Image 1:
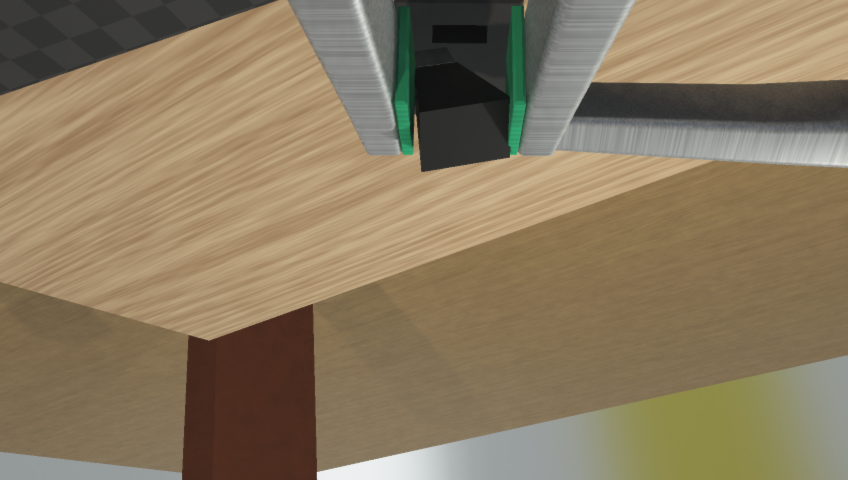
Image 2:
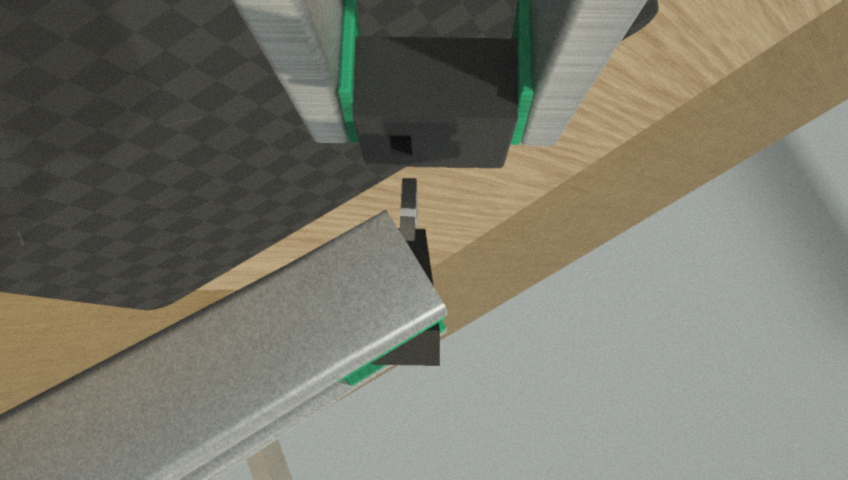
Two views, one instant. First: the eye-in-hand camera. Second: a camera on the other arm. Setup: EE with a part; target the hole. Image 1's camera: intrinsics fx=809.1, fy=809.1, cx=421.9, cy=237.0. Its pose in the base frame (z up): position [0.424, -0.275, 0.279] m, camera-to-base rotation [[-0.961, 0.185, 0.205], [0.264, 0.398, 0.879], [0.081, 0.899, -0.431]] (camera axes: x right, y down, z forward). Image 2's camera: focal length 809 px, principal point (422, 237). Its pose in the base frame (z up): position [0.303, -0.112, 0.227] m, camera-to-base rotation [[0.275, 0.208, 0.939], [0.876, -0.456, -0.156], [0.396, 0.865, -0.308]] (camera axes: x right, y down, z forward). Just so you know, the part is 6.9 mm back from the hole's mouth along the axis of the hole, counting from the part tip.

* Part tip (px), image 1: (422, 56)
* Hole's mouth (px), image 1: (459, 34)
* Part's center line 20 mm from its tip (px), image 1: (447, 101)
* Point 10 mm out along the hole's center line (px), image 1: (459, 55)
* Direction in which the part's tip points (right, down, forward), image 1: [-0.25, -0.61, 0.75]
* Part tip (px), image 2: (410, 191)
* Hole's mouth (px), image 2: (400, 145)
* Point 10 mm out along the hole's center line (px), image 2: (399, 196)
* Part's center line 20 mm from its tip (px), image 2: (406, 281)
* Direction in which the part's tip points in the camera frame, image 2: [0.03, -0.88, 0.48]
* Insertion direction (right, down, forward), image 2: [0.02, -0.98, 0.21]
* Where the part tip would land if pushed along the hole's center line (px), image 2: (411, 158)
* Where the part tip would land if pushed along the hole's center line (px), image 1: (423, 41)
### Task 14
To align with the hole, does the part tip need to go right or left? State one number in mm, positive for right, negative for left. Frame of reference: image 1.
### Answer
8
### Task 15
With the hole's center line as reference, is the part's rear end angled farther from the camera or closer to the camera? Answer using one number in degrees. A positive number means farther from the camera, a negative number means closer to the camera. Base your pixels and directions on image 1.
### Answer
-1.0
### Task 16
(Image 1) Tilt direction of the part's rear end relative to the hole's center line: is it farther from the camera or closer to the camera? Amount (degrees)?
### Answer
1.0 deg closer
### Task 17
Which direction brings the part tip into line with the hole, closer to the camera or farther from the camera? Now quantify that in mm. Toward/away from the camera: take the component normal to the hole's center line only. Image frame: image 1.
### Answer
2 mm closer
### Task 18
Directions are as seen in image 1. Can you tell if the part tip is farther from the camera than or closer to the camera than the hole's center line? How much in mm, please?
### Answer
2 mm farther
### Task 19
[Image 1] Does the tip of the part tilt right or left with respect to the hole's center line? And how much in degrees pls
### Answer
16.5 deg left
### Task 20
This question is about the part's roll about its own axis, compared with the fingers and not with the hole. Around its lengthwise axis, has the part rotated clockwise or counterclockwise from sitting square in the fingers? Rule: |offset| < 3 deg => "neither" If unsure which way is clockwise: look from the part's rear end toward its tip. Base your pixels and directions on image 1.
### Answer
neither
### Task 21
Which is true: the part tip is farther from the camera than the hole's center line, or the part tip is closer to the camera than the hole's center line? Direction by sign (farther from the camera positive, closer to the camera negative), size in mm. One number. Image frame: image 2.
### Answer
8
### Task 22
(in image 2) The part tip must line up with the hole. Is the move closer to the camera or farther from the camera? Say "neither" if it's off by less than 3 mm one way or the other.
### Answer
Closer
